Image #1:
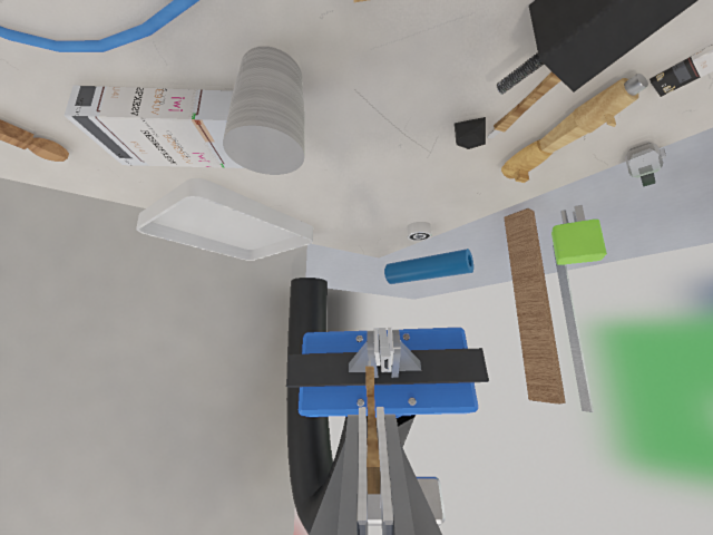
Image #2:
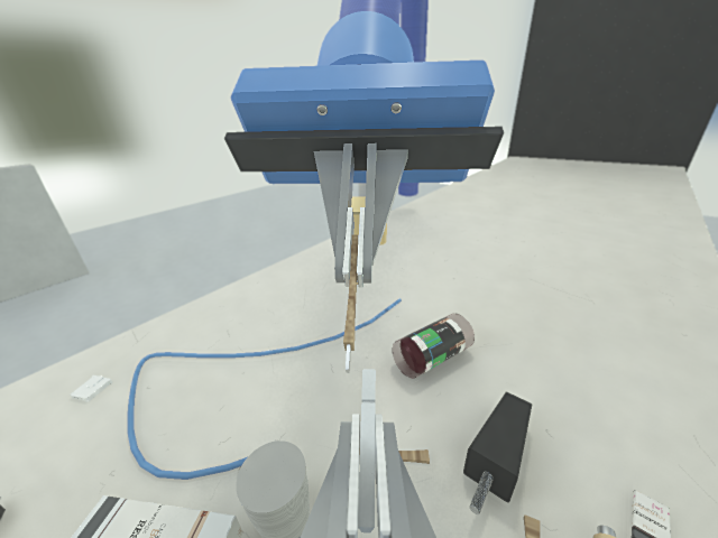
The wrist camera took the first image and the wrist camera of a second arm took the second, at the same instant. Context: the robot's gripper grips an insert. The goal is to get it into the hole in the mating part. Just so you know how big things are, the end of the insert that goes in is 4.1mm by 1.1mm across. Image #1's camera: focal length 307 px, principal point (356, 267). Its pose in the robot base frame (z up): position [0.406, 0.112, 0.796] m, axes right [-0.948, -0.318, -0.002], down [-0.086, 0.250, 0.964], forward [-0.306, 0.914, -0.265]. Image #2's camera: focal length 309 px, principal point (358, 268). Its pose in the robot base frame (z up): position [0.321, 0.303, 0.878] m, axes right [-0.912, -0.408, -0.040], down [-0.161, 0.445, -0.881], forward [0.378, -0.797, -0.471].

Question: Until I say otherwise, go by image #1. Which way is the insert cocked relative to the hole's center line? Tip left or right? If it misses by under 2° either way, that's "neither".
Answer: neither
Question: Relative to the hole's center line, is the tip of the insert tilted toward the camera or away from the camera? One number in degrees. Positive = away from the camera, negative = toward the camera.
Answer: -5
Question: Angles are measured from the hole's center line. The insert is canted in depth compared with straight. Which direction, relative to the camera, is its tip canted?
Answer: Toward the camera
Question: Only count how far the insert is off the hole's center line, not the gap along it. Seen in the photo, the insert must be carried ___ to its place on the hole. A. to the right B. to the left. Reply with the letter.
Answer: A
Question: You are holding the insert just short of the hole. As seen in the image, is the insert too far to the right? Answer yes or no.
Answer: No
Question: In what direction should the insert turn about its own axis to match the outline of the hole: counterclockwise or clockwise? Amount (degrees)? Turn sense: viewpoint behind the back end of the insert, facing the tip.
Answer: Can't tell exactly from this view: probably between 21° clockwise and 7° counterclockwise. I'd look again from closer, or from another side.
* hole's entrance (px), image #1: (386, 364)
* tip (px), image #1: (369, 364)
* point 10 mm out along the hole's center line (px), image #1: (388, 374)
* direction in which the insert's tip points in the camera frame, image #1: [0.02, -0.19, 0.98]
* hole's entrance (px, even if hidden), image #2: (369, 373)
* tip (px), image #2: (347, 371)
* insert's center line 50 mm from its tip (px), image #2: (355, 251)
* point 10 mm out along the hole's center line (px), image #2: (369, 344)
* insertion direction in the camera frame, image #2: [-0.04, 0.77, -0.64]
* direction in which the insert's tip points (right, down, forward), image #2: [-0.05, 0.82, -0.58]
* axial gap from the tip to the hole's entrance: 0.5 mm
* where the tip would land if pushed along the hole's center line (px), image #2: (347, 372)
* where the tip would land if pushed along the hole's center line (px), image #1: (369, 364)
